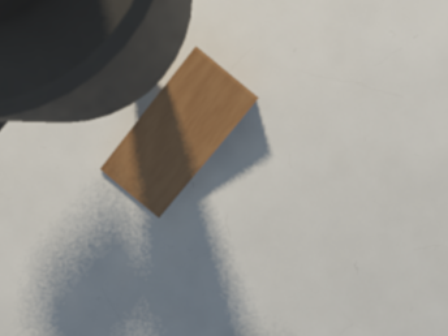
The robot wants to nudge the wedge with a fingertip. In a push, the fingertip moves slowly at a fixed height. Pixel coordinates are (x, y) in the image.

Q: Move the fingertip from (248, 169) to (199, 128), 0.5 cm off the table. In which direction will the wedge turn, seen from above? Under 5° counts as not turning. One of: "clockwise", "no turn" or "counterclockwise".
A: no turn
